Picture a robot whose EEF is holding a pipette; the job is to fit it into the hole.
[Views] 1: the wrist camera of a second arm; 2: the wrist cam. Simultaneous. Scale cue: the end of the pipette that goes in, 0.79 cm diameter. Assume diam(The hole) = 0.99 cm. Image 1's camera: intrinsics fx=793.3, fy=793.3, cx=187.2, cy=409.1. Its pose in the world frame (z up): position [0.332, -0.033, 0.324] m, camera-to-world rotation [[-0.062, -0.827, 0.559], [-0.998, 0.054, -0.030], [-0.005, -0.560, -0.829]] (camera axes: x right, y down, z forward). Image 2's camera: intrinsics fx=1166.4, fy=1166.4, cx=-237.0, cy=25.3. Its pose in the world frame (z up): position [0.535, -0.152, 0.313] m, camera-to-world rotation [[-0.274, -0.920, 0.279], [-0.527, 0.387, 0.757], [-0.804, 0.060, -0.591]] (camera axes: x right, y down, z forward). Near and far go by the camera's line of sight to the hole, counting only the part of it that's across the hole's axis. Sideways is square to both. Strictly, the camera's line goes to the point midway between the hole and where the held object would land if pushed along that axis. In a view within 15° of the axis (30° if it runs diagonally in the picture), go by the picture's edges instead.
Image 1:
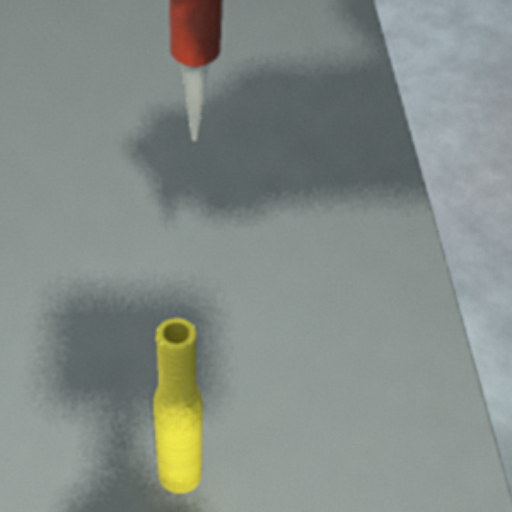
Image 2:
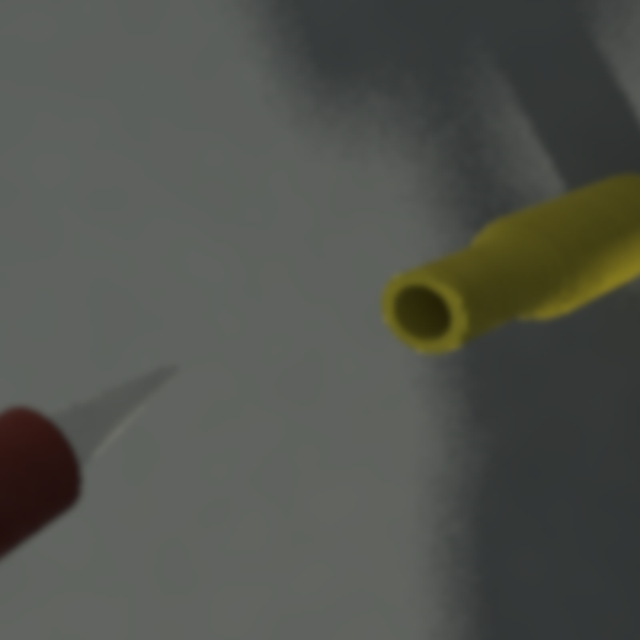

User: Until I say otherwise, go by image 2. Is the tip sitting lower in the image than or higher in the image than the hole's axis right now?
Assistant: Higher
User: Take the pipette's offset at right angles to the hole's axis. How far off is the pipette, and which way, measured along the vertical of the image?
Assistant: 6.0 mm toward the top
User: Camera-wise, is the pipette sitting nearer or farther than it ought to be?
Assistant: nearer
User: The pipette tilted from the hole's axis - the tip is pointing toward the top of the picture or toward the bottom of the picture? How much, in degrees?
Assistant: Up, 7°
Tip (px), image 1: [194, 138]
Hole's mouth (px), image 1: [176, 332]
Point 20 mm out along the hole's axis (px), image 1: [175, 295]
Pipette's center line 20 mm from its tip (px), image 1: [194, 80]
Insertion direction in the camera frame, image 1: [0.01, 0.56, 0.83]
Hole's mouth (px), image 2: [421, 312]
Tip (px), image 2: [174, 368]
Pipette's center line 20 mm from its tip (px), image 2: [85, 427]
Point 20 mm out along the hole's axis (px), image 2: [364, 337]
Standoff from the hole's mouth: 77.2 mm
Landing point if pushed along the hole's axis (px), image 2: [441, 263]
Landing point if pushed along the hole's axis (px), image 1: [193, 316]
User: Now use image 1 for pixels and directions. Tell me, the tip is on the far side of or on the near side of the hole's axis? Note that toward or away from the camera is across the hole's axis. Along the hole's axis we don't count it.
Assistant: Far side
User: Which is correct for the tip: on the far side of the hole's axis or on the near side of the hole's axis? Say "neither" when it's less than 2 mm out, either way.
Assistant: Far side
